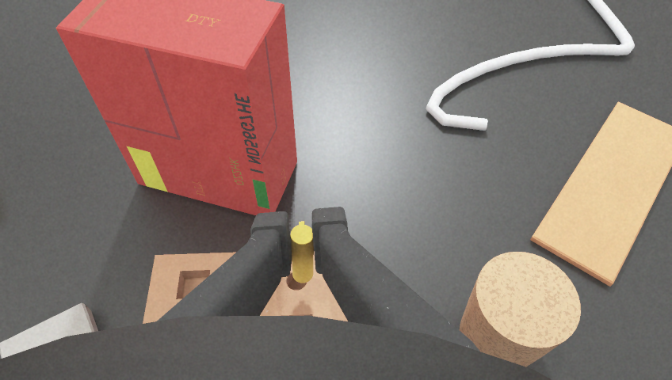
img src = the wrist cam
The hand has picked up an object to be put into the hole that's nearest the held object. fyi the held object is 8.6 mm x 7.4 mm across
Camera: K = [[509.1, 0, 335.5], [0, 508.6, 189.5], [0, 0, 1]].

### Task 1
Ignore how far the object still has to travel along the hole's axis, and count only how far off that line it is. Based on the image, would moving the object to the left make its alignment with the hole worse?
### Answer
No

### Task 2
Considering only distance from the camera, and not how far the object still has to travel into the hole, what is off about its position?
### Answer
It is too close to the camera

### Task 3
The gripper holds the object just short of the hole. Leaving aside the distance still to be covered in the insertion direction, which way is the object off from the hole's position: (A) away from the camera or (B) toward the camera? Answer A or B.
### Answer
B

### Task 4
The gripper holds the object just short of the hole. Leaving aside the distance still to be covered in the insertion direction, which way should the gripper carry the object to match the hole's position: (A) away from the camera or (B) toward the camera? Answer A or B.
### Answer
A

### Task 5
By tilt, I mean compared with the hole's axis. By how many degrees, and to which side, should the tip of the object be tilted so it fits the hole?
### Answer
2° to the right

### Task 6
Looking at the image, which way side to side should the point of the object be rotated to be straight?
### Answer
Right
